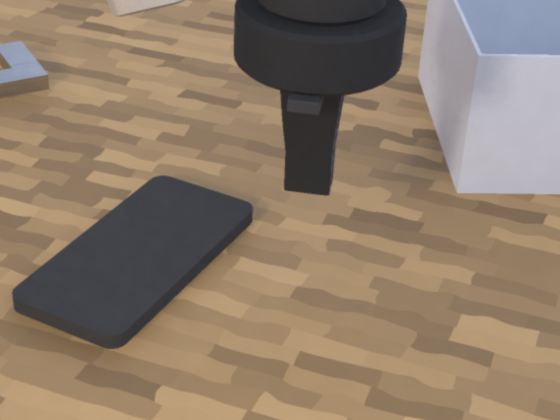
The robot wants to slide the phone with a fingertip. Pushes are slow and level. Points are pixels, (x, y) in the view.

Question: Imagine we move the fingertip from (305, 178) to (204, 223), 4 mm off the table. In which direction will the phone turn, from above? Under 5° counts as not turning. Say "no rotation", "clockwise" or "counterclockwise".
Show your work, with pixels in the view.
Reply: In the view, it goes mostly left.
The center of mass is at (139, 253).
The push's line passes through the center of mass.
Pushing left, through the center of mass, slides it with almost no turn.
Answer: no rotation
